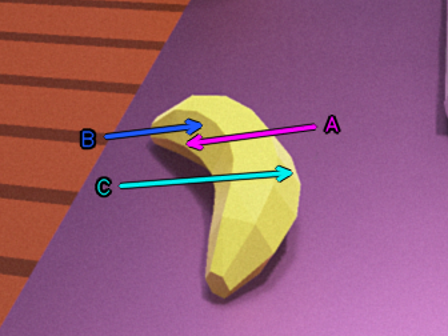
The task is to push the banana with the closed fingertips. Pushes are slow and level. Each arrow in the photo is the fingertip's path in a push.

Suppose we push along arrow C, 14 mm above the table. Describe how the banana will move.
It slides, and turns counterclockwise by about 25° (seen from above).
